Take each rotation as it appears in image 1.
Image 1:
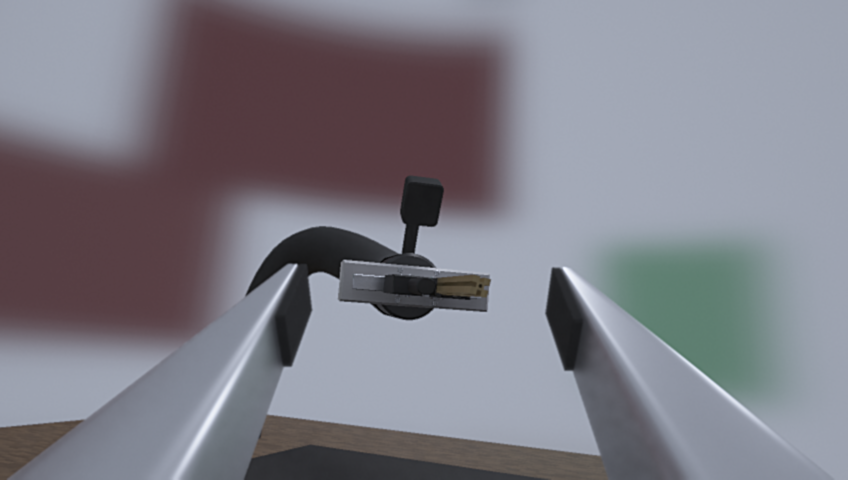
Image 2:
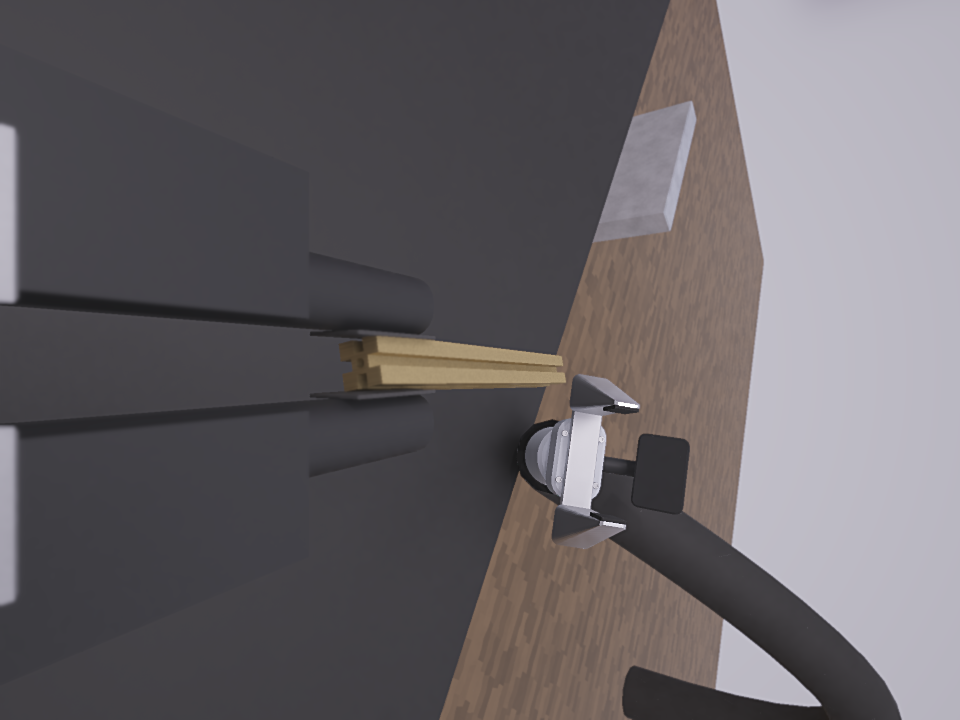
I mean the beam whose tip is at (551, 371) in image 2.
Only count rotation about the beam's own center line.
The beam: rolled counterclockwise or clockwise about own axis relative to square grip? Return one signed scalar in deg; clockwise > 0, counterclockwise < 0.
11
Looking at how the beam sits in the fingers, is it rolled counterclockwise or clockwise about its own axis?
clockwise
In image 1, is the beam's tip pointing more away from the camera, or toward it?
toward
